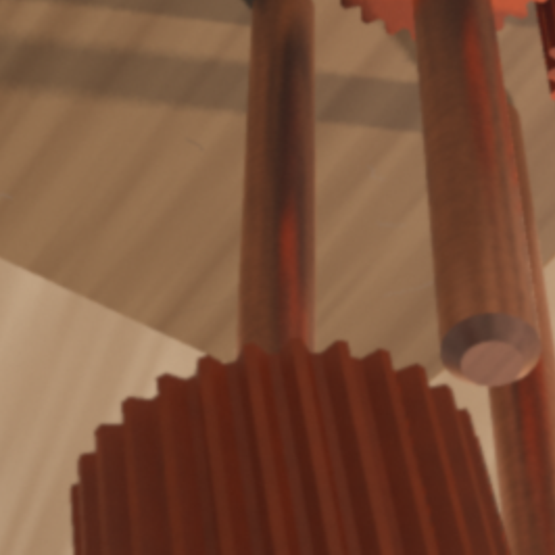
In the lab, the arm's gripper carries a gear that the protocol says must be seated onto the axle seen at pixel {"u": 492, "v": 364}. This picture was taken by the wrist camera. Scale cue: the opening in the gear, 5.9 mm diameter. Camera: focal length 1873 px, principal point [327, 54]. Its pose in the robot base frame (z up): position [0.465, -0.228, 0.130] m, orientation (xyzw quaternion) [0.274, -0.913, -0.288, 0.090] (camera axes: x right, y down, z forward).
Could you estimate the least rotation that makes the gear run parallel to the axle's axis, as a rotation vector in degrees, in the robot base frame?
[-3, 8, 0]

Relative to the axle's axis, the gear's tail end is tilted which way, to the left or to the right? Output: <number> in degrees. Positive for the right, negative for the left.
+8

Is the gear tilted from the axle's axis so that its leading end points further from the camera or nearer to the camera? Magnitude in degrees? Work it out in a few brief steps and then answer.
If it were straight, the gear would be seen about 48° from end-on
It's seen about 50° from end-on
Its tail end leans 50 - 48 = 2° further from the camera, so its leading end points nearer to the camera
Answer: 2° nearer

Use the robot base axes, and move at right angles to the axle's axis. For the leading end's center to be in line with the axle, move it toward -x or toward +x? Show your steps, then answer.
Move to the right ≈ 11.1 mm, along [-0.80, -0.59, 0.00]
Move further from the camera ≈ 2.3 mm, along [-0.59, 0.80, 0.00]
x: 11.1 × -0.8 + 2.3 × -0.59 = -10.2 mm
Answer: -x

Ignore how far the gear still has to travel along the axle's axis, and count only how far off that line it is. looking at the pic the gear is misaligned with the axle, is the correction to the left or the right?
to the right

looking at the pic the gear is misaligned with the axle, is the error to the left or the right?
to the left

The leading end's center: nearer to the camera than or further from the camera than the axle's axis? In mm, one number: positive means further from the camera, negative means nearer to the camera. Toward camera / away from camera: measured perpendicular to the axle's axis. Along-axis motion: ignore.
-2.3

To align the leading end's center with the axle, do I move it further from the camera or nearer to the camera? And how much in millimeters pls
2.3 mm further

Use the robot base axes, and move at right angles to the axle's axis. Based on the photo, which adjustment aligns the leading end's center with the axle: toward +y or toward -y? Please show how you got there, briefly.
Move to the right ≈ 11.1 mm, along [-0.80, -0.59, 0.00]
Move further from the camera ≈ 2.3 mm, along [-0.59, 0.80, 0.00]
y: 11.1 × -0.59 + 2.3 × 0.8 = -4.7 mm
Answer: -y

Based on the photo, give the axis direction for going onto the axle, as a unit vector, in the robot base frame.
[0.00, 0.00, -1.00]
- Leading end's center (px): [278, 486]
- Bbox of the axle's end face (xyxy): [460, 341, 523, 386]
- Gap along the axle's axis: 10.0 mm
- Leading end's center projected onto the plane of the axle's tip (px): [280, 341]
